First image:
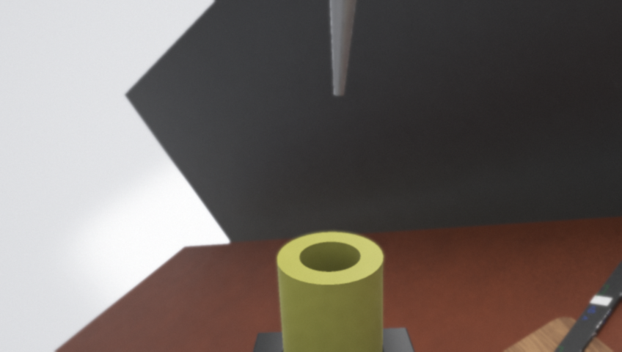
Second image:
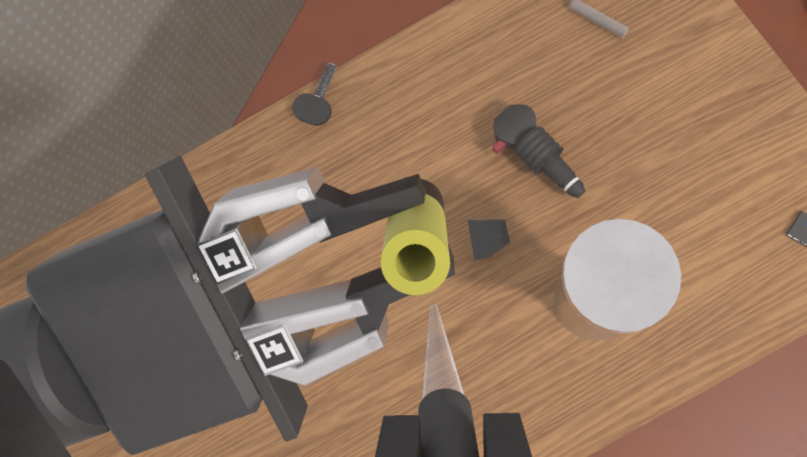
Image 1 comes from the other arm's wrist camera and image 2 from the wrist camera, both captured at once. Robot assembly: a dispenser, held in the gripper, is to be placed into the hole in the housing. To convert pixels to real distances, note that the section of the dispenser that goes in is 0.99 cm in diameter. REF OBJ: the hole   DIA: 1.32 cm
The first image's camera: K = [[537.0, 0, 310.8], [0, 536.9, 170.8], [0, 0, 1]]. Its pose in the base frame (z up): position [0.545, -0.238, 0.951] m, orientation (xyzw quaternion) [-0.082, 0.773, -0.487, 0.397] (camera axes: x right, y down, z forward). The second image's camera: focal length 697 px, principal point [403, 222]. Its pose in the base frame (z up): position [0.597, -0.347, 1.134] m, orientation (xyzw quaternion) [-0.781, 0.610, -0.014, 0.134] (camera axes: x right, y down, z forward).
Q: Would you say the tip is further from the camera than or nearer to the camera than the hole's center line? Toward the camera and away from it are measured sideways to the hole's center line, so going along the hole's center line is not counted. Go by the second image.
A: Further
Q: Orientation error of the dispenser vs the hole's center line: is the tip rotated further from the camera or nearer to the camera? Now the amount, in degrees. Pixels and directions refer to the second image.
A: Nearer, 3 degrees
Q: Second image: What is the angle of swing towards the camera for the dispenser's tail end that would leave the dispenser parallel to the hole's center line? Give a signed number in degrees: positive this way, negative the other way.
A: 3
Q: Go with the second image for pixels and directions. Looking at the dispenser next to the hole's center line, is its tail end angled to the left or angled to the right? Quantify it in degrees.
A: Right, 2 degrees
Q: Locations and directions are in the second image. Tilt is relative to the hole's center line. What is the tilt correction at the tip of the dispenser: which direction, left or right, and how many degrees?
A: Right, 2°
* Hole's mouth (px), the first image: [329, 255]
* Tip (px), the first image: [338, 94]
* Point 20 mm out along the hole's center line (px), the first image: [326, 168]
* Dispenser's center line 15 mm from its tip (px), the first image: [342, 17]
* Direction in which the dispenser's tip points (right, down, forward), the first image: [-0.03, 0.94, 0.34]
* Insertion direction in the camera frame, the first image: [0.04, 0.94, 0.34]
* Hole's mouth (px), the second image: [415, 263]
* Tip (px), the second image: [433, 307]
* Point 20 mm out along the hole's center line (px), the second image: [414, 285]
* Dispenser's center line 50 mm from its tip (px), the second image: [445, 413]
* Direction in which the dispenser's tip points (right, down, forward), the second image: [-0.01, -0.34, 0.94]
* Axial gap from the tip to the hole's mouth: 34 mm
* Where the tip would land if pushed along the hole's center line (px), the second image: [432, 265]
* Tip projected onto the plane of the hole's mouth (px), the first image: [342, 245]
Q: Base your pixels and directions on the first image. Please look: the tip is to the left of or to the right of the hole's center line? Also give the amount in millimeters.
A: Right, 3 mm
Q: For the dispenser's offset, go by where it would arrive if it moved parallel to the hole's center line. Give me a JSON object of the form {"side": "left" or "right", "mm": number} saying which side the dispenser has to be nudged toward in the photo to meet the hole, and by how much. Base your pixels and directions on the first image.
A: {"side": "left", "mm": 3}
